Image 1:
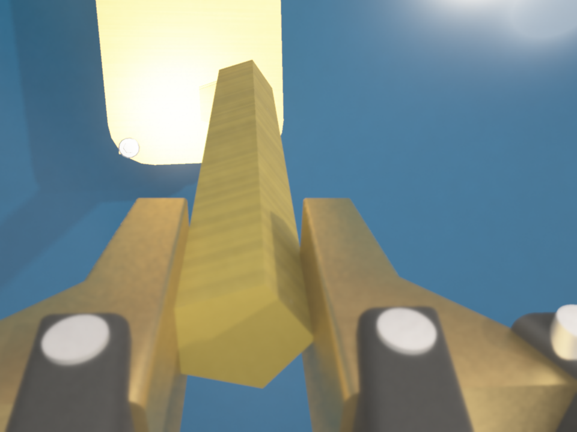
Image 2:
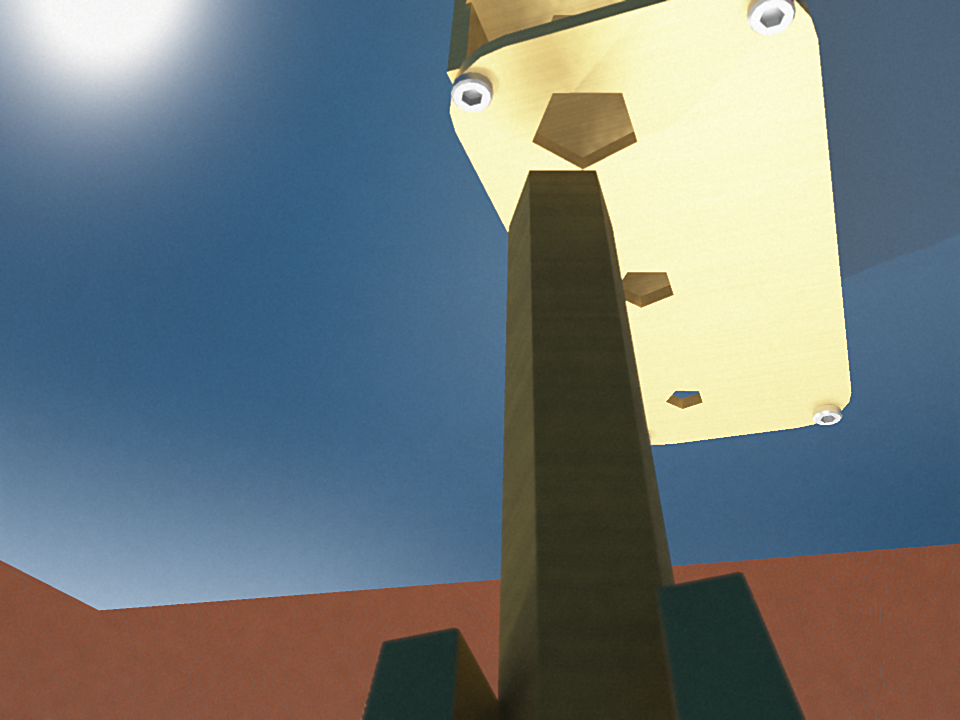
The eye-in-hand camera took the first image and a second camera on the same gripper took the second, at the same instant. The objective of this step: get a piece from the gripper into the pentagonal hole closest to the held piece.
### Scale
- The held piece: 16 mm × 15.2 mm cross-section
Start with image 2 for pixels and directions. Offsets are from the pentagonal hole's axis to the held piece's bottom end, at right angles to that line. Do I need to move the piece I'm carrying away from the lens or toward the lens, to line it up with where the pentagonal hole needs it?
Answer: I need to move it toward the lens.

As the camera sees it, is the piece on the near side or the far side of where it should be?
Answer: the far side

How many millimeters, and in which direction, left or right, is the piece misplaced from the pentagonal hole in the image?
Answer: 4 mm, left

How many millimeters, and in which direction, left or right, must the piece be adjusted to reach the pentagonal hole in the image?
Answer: 4 mm, right

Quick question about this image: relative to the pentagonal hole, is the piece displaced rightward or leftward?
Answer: It's displaced leftward.

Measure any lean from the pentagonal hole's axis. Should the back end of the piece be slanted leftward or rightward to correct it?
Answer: It should be slanted leftward.

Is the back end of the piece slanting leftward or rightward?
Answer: It slants rightward.

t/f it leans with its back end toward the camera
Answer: true

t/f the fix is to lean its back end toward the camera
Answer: false

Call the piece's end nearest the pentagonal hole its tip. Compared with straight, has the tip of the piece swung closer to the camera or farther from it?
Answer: farther
